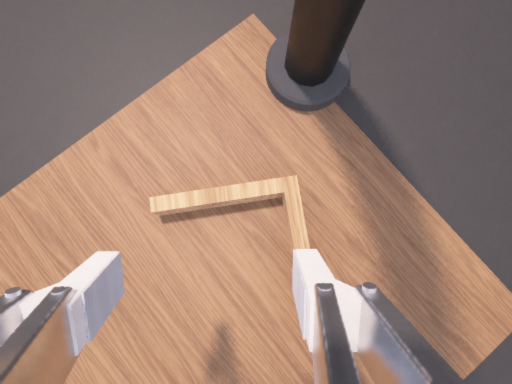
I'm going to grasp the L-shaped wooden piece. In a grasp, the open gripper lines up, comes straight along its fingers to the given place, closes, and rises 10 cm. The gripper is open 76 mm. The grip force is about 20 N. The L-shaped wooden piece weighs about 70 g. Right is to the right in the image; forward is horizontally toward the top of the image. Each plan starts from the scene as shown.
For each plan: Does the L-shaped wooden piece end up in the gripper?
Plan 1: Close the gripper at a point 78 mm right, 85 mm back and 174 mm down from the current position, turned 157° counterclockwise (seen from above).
No
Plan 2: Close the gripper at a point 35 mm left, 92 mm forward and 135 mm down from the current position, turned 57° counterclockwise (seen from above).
No
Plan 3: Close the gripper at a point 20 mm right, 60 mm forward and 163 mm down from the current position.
No
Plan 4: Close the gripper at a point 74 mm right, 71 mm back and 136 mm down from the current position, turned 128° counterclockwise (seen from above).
No
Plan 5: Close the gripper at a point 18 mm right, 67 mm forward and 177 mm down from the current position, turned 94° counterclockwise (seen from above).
Yes
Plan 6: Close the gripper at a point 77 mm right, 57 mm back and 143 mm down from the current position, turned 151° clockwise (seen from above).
No
